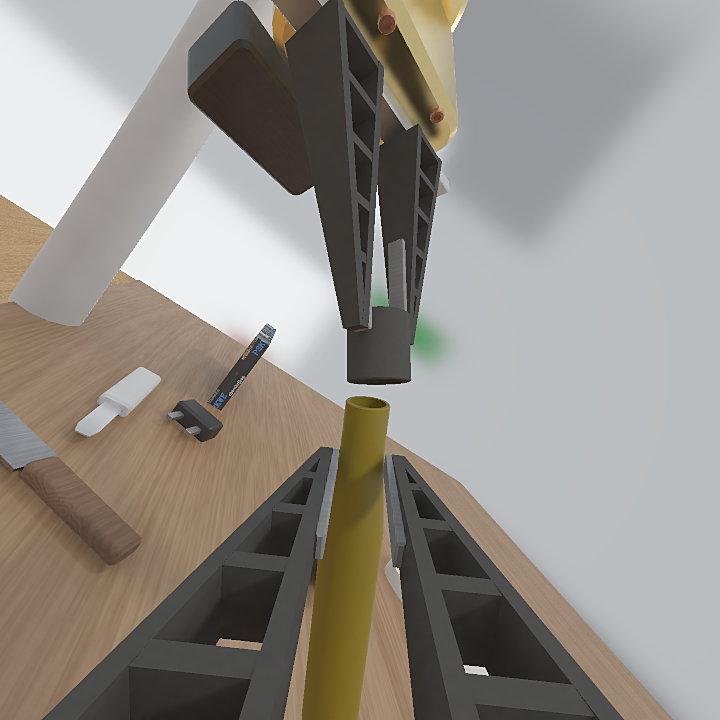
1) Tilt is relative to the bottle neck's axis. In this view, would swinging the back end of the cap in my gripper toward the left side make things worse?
Yes

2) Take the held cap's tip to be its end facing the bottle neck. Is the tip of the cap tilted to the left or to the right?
The tip is tilted to the right.

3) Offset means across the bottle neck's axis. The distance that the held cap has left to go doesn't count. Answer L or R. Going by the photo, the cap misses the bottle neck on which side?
R

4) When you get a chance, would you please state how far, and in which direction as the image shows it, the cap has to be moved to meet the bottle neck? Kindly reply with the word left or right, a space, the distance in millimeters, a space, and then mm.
left 2.3 mm

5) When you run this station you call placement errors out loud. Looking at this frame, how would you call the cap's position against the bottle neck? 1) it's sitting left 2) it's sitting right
2

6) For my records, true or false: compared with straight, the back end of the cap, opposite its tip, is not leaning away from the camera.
False

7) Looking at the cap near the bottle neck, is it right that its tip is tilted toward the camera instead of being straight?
Yes
